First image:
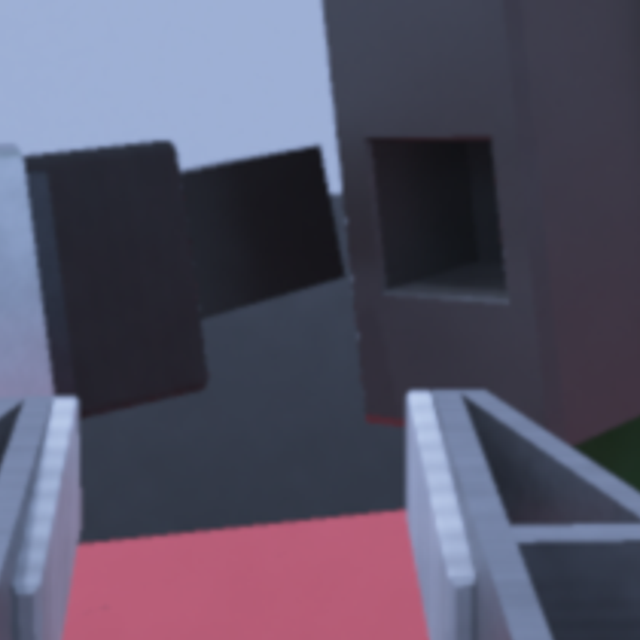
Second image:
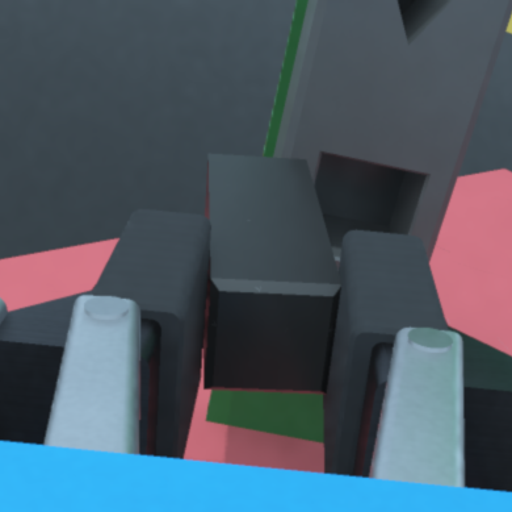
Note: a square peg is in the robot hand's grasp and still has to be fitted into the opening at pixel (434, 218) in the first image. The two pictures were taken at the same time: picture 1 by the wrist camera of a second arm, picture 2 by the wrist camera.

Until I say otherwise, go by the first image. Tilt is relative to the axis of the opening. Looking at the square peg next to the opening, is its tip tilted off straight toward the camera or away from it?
Its tip is tilted off away from the camera.
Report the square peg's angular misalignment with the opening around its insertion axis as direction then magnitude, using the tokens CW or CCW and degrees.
CCW 7
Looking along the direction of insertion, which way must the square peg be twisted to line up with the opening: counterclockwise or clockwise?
clockwise
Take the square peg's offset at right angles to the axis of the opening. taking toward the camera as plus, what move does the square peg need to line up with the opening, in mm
+19 mm
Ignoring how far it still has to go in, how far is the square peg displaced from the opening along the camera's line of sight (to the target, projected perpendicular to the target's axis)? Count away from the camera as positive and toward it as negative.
+19 mm
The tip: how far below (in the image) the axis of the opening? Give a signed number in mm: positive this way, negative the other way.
-5
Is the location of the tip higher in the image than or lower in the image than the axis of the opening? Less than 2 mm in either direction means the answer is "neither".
higher
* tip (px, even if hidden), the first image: (287, 216)
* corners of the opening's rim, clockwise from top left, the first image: (367, 140), (488, 140), (505, 299), (383, 291)
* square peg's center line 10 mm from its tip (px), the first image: (237, 228)
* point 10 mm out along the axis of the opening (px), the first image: (381, 233)
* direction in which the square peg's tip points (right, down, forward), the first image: [0.62, -0.06, 0.78]
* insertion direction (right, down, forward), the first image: [0.69, -0.09, 0.72]
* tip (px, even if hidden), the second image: (253, 199)
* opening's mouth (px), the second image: (361, 214)
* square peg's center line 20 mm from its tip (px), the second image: (259, 248)
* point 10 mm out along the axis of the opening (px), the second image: (364, 237)
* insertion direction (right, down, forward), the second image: [0.03, -0.49, 0.87]
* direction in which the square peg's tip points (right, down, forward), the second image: [-0.05, -0.48, 0.87]
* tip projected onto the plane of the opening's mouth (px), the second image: (254, 188)
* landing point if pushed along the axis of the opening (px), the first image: (315, 209)
